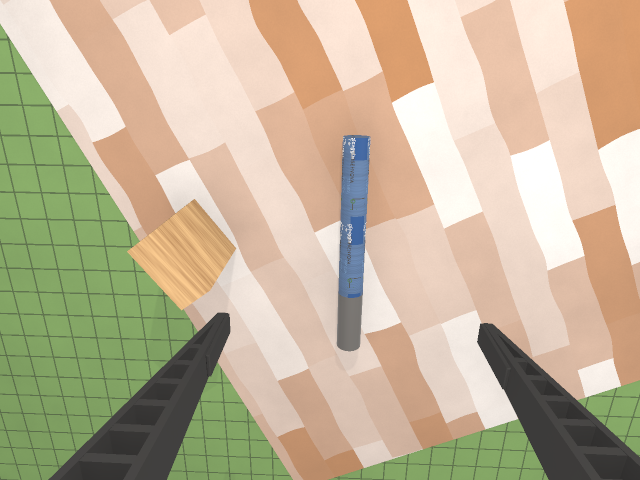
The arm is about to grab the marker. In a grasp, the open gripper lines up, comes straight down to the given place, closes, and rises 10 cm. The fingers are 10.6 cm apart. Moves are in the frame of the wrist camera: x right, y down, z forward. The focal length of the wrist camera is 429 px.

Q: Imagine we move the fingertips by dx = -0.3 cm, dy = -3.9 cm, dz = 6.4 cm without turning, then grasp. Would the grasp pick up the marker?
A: No
